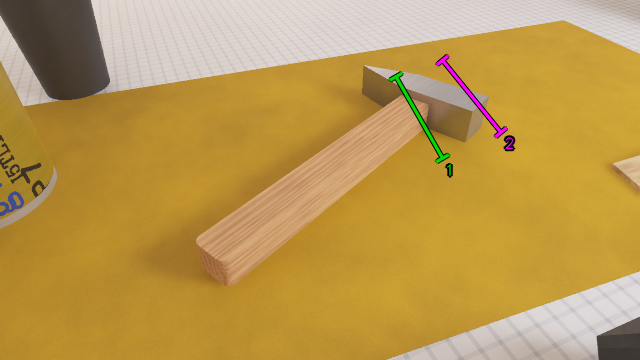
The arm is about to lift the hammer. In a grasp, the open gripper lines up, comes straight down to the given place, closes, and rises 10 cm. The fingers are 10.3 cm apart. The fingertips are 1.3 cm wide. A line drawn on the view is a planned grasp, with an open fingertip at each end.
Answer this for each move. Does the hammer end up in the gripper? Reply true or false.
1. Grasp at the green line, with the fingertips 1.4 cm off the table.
true
